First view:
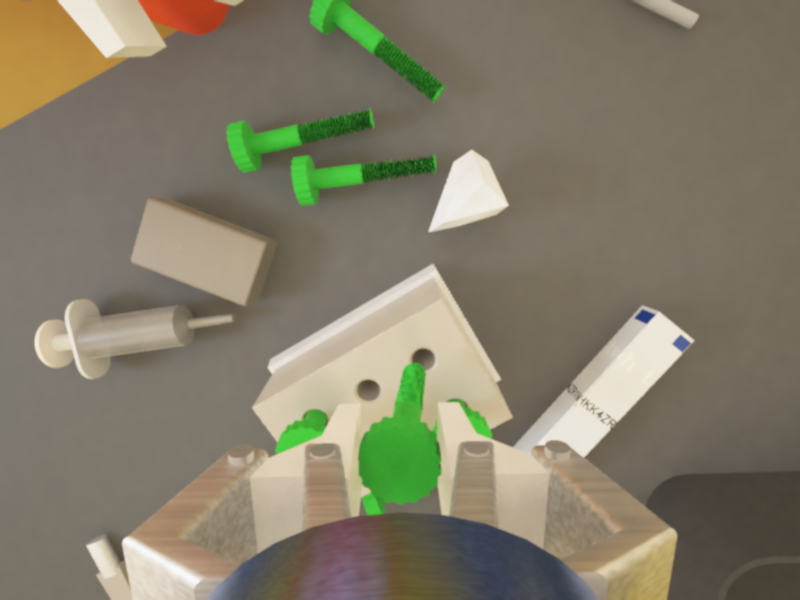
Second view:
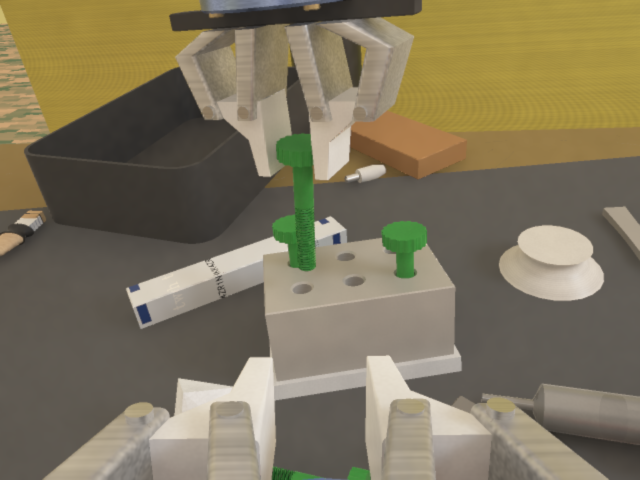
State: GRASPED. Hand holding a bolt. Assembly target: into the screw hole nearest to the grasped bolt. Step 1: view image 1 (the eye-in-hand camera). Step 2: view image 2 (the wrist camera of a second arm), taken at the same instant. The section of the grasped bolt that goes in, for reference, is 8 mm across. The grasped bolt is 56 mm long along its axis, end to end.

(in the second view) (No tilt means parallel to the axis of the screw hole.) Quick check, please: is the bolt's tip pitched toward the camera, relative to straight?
No
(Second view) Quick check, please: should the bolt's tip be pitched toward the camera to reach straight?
Yes
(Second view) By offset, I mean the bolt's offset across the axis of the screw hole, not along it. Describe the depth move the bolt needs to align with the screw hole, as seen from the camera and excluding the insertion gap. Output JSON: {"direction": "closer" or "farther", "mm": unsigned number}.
{"direction": "farther", "mm": 1.9}
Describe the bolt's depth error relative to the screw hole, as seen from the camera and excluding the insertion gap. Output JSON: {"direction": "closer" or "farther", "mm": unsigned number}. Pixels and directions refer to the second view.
{"direction": "closer", "mm": 1.9}
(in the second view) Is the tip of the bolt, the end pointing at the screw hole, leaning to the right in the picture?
No
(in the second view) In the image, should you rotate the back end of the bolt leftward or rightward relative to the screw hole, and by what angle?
Leftward, 4°
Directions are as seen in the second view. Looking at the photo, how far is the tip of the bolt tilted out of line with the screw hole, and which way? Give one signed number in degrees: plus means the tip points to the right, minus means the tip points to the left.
-4°
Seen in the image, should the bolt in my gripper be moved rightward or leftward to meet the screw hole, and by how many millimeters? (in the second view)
Leftward, 3.3 mm
